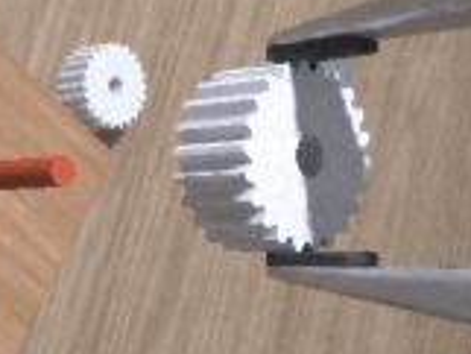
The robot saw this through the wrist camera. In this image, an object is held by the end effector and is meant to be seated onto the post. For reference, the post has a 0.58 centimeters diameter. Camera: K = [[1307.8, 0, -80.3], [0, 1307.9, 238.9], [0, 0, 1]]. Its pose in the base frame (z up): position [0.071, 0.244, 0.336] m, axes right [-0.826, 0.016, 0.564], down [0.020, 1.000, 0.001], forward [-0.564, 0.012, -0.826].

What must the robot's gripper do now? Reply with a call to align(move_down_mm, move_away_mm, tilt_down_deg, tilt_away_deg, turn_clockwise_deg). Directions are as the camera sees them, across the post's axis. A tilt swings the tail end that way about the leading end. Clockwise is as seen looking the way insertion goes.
align(-0.1, 0.1, 0, 0, 0)
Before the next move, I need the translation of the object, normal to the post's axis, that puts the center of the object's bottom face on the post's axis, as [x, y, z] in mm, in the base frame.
[-0.1, -0.1, 0.0]
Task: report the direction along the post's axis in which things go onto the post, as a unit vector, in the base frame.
[0.00, 0.00, -1.00]
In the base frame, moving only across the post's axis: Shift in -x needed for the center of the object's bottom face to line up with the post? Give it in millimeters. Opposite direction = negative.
+0.1
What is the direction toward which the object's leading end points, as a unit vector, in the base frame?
[0.00, 0.00, -1.00]
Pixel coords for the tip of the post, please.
(63, 171)
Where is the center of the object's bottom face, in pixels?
(237, 160)
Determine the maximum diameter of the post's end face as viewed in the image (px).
32 px
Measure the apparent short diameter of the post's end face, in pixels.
24 px
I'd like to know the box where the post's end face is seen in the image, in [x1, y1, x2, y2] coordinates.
[51, 155, 75, 187]
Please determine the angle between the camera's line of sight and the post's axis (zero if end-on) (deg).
40.7°
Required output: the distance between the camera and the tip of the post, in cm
24.0 cm
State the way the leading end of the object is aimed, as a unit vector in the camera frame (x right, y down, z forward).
[-0.57, 0.00, 0.82]
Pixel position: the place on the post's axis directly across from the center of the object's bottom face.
(237, 160)
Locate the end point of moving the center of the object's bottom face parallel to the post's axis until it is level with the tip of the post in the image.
(63, 171)
